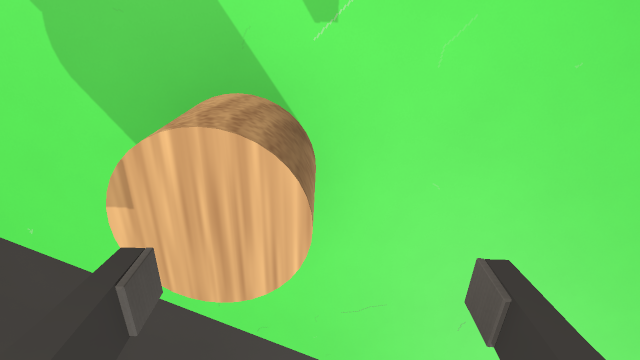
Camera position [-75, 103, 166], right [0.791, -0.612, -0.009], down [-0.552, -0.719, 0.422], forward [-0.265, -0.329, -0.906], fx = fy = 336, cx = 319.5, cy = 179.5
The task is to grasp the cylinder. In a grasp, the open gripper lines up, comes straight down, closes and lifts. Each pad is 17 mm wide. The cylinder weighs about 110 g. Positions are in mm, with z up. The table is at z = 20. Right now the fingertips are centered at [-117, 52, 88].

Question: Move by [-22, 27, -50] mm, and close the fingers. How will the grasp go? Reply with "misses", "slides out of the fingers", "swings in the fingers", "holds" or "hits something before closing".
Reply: holds

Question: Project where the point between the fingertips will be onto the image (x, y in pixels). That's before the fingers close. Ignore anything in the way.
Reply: [237, 179]

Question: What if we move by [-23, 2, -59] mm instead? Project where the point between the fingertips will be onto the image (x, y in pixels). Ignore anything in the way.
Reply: [276, 210]

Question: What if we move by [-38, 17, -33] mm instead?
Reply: [215, 237]

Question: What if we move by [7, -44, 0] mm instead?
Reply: [413, 348]

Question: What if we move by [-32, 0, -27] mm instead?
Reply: [251, 267]
